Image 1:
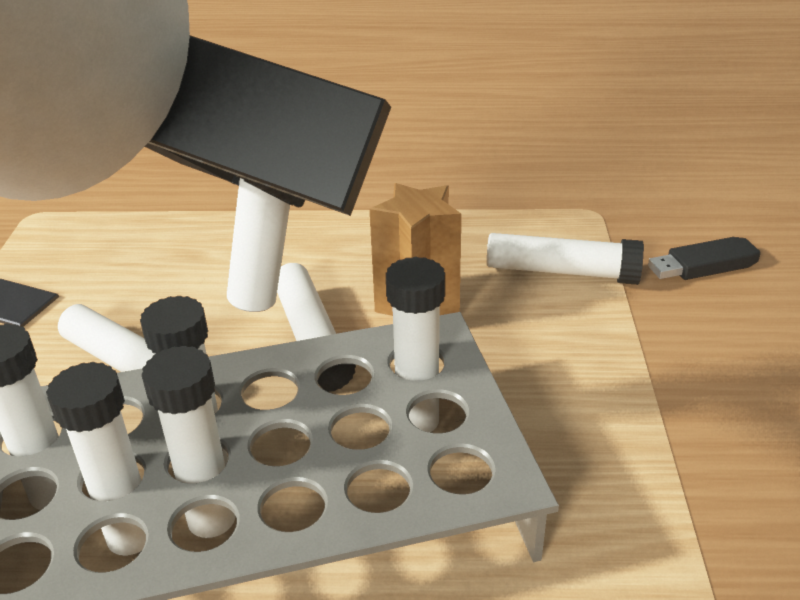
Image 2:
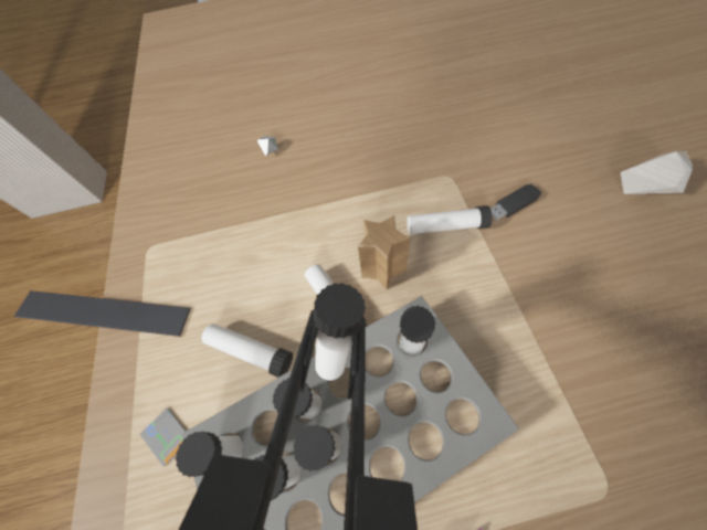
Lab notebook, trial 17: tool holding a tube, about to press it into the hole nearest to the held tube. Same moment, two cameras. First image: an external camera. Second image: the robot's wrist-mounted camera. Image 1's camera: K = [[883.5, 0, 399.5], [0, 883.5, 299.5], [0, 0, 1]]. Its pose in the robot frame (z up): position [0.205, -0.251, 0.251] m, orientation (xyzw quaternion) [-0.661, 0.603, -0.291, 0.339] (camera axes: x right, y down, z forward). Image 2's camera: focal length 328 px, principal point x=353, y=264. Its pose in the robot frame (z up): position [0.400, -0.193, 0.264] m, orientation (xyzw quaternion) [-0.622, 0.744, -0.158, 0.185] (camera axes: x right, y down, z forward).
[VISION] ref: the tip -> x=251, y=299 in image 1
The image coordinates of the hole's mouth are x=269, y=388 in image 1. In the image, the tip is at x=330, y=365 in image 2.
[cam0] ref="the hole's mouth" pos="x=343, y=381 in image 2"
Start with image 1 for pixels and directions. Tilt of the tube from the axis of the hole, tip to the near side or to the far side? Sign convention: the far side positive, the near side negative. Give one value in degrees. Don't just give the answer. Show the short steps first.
If it were straight, the tube would be seen about 54° from end-on
It's seen about 57° from end-on
Its top leans 57 - 54 = 3° to the far side, so its tip points to the near side
Final answer: -3

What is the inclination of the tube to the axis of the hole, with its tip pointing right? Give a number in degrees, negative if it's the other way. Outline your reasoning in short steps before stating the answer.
Tip at x=251, y=299
30 mm back along its center line: x=261, y=223
If it were straight, that would be at x=239, y=225
The difference has a component of 21.8 px right
At about 3.1 px/mm, that's 21.8 / 3.1 = 7.0 mm
Its top leans asin(7.0 / 30) = 13° that way, so its tip points left
Final answer: -13

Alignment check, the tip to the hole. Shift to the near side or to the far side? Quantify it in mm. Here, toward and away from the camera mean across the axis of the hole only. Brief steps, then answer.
Tip at x=251, y=299, hole at x=269, y=388
Gap along the axis ≈ 37.4 mm
Pushed straight in, it lands at x=264, y=380
Its miss has a component of 8.6 px to the far side
Scale that way ≈ 1.8 px/mm
Offset = 8.6 / 1.8 = 4.8 mm
Final answer: Near side, 4.8 mm
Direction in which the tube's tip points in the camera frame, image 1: [-0.20, 0.83, 0.52]
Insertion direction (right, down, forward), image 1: [0.02, 0.80, 0.60]
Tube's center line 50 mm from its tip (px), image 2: x=336, y=328
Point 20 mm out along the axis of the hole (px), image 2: x=339, y=376
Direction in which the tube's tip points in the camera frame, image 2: [-0.11, 0.59, 0.80]
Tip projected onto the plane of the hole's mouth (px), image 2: x=338, y=376

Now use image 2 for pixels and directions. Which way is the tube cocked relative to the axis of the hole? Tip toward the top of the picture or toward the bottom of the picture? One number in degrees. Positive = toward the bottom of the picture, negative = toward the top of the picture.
8

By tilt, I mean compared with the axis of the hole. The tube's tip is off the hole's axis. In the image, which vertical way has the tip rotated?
Down
